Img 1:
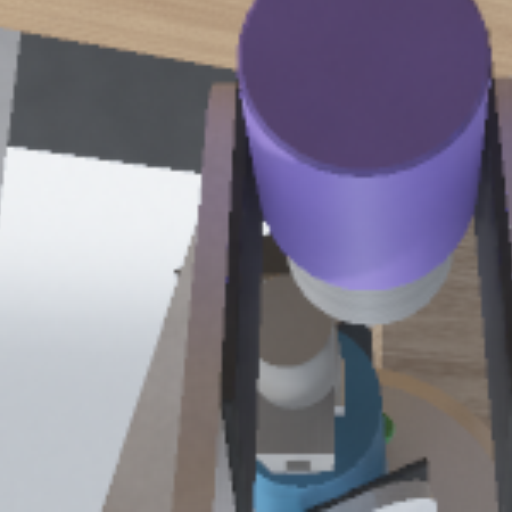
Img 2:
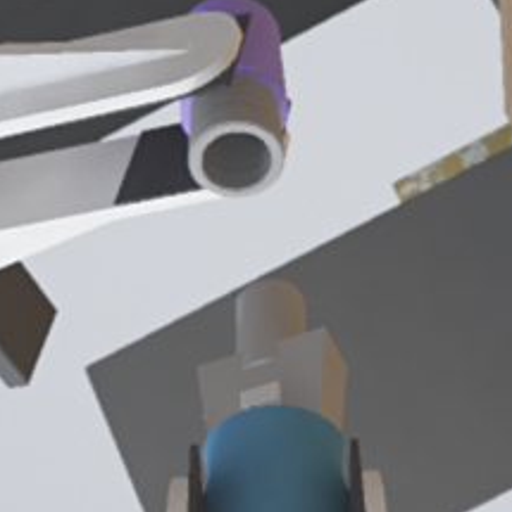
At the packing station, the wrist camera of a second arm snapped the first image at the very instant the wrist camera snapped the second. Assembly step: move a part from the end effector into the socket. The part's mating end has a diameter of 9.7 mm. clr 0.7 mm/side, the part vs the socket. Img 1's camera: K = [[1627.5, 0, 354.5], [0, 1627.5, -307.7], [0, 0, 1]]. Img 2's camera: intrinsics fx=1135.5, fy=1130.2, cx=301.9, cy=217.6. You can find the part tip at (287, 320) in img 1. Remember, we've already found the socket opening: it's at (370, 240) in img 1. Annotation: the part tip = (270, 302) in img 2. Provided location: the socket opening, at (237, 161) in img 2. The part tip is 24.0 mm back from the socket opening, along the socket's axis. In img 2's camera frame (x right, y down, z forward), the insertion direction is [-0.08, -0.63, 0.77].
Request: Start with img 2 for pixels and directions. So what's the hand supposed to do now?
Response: Tilt the part's back end 2 deg to the right, pivoting on its tip. Shift the part 3.4 mm to the left and 8.0 mm toward the viewer. Then push it straight in.
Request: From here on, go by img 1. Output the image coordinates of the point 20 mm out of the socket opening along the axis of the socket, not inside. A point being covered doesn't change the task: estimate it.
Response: (372, 311)
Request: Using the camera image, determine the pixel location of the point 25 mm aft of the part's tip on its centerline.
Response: (302, 396)
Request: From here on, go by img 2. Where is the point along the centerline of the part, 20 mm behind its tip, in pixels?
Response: (273, 407)
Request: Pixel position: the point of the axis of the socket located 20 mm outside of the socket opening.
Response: (242, 244)
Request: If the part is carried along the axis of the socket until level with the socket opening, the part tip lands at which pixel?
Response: (261, 200)
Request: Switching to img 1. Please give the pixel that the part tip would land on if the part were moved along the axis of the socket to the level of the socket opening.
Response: (273, 236)
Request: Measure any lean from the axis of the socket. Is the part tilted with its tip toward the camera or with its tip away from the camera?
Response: It's tilted 2° with its tip away from the camera.
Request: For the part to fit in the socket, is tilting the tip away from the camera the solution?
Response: No
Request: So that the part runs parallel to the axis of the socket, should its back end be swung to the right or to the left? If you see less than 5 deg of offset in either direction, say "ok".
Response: ok
